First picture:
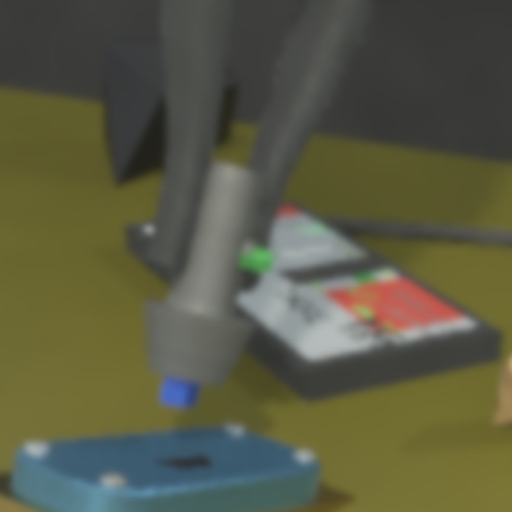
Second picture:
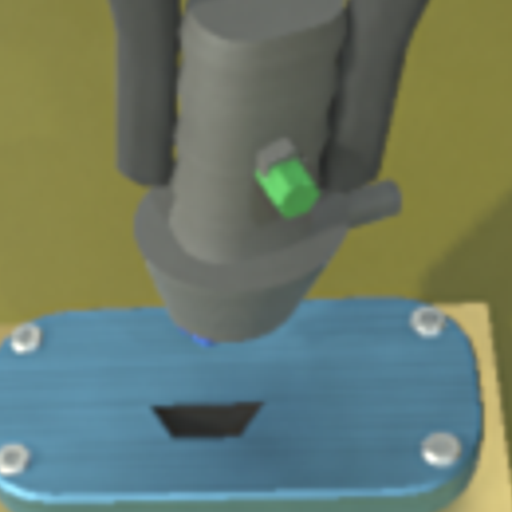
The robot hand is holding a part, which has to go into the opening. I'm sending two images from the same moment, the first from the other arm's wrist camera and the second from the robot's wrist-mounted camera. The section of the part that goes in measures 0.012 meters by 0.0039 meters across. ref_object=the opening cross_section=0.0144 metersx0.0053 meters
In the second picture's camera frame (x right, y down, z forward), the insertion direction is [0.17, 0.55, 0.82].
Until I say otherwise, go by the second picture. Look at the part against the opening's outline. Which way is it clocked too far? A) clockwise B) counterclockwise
B

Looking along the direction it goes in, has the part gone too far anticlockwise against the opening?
Yes

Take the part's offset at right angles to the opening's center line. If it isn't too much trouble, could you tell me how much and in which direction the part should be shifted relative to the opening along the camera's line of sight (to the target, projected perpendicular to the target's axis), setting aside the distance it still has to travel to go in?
7 mm toward the camera

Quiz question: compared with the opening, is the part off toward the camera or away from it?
Away from it
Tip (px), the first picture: [179, 404]
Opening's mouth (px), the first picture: [188, 463]
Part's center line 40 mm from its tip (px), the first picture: [227, 194]
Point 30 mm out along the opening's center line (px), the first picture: [214, 303]
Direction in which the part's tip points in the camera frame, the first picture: [-0.24, 0.97, 0.07]
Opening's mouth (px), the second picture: [206, 420]
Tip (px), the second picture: [228, 327]
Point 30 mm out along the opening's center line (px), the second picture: [188, 253]
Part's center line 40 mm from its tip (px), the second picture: [260, 44]
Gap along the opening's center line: 9 mm
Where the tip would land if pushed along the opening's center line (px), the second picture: [232, 373]
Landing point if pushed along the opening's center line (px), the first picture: [171, 450]
